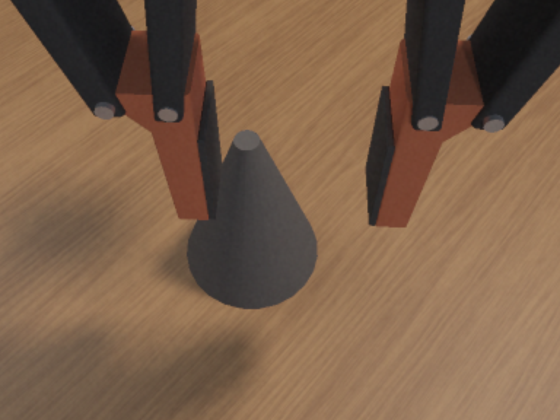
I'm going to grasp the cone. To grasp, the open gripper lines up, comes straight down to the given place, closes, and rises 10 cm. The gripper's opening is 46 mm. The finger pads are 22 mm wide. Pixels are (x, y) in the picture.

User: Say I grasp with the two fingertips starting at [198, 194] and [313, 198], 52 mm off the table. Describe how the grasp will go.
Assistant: It's held firmly, and lifts cleanly.
